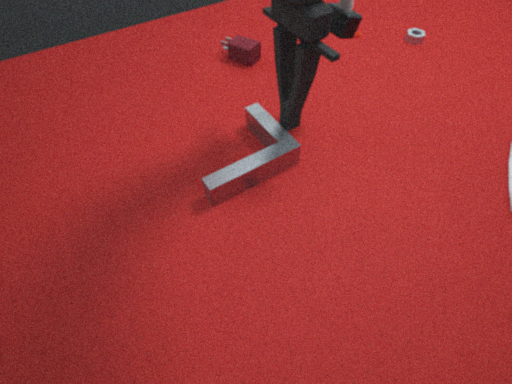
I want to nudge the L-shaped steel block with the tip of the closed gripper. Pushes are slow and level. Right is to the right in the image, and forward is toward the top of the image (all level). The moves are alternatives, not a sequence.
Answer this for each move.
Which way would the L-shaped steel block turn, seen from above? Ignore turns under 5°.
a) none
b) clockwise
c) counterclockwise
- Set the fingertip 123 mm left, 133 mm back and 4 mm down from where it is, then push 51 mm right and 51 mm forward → a
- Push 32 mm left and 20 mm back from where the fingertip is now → c
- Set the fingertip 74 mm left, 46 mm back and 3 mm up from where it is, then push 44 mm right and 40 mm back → c
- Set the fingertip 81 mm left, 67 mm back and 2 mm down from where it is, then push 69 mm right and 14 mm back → c
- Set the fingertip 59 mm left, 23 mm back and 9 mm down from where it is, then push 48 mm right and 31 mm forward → b
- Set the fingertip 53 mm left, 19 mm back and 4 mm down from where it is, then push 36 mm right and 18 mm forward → b
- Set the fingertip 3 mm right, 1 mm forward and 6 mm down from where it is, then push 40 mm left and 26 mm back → c
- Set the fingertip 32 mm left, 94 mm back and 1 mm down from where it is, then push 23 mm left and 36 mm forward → b
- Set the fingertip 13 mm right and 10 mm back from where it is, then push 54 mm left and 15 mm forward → c
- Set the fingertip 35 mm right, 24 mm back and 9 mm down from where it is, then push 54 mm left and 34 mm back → b
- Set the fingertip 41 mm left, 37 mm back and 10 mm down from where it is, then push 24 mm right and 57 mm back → a
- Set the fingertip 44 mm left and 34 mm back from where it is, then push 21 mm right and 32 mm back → a
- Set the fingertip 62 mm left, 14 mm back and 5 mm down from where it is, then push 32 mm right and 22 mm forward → b
